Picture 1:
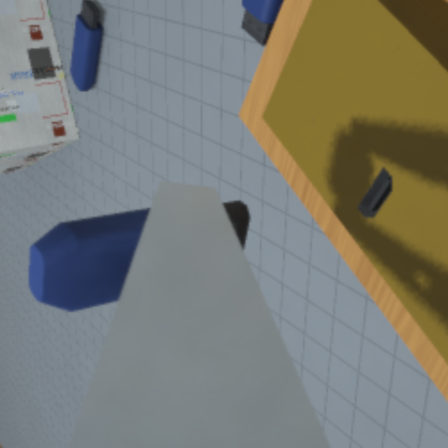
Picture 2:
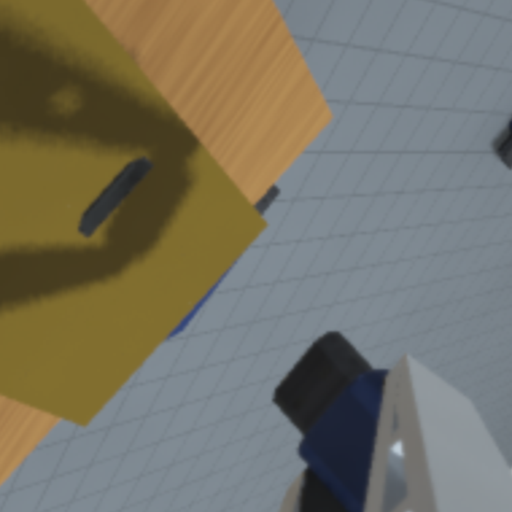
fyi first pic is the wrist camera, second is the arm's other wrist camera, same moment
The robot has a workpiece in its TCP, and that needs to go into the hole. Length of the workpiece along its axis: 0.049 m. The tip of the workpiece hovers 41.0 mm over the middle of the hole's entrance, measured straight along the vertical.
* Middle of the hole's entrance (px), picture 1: (376, 195)
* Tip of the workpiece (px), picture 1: (241, 232)
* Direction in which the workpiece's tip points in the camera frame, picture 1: [0.83, -0.17, 0.53]
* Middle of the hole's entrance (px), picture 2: (113, 195)
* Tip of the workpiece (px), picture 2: (301, 365)
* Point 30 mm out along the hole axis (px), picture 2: (248, 318)
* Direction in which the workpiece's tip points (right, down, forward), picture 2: [-0.65, -0.72, 0.24]
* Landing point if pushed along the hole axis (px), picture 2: (113, 193)
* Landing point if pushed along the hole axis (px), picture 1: (376, 196)
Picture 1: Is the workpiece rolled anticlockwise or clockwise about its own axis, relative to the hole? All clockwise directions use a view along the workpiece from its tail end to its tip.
Anticlockwise
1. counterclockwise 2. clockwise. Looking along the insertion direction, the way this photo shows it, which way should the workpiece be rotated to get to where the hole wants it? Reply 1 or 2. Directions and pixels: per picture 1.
2
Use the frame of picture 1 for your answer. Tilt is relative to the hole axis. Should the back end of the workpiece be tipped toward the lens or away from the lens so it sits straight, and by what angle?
Away from the lens, 5°
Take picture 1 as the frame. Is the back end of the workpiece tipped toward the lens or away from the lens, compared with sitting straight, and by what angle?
Toward the lens, 5°
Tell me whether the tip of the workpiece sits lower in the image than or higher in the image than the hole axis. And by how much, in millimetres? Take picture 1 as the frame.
0.2 mm lower
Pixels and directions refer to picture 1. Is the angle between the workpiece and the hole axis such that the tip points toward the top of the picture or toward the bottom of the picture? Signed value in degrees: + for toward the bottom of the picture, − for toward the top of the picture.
3
